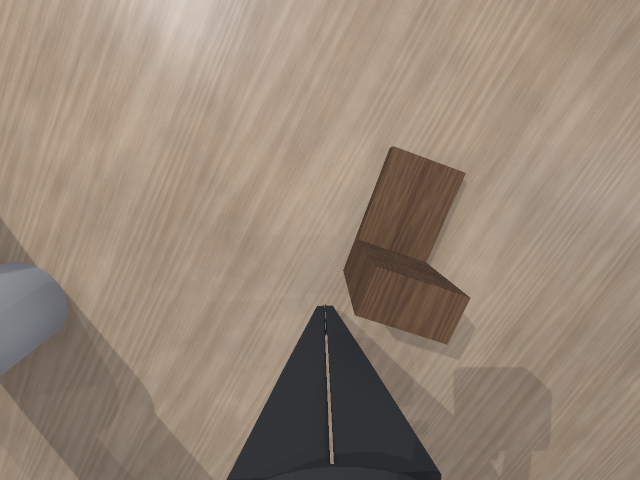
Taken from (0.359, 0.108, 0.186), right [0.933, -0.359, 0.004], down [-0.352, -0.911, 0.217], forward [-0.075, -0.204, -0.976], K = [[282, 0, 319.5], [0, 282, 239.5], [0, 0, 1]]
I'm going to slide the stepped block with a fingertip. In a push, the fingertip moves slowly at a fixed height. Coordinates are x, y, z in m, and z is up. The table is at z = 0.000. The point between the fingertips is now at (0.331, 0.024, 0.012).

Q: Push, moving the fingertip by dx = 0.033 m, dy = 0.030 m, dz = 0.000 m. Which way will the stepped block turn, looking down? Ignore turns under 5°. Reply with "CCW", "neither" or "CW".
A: CW
